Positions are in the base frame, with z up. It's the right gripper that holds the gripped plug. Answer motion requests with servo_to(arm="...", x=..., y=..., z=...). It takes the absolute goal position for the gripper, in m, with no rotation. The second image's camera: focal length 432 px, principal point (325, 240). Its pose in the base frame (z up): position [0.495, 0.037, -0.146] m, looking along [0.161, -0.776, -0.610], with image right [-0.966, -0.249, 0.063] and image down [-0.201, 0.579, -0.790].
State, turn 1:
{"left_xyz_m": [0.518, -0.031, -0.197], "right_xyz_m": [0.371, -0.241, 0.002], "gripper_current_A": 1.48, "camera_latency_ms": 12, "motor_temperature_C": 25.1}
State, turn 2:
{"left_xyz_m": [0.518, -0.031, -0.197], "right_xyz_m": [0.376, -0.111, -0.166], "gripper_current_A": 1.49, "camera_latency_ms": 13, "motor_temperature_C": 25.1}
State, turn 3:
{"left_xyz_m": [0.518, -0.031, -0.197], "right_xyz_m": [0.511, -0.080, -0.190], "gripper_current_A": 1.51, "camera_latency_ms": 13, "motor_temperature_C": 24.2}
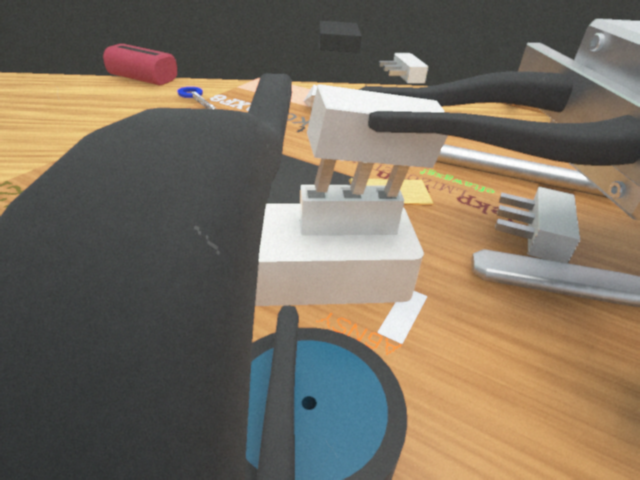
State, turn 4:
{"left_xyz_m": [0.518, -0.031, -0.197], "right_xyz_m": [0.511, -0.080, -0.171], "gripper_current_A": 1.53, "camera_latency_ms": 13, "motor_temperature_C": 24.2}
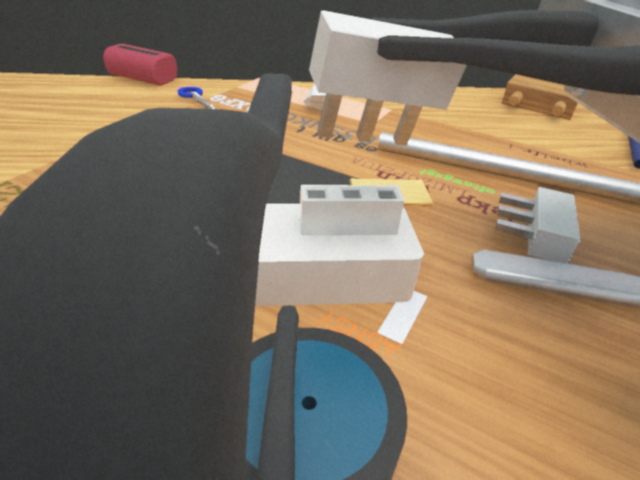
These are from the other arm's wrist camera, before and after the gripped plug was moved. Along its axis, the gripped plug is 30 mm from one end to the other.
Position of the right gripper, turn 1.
[0.371, -0.241, 0.002]

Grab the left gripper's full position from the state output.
[0.518, -0.031, -0.197]

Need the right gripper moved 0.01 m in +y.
servo_to(arm="right", x=0.511, y=-0.070, z=-0.171)
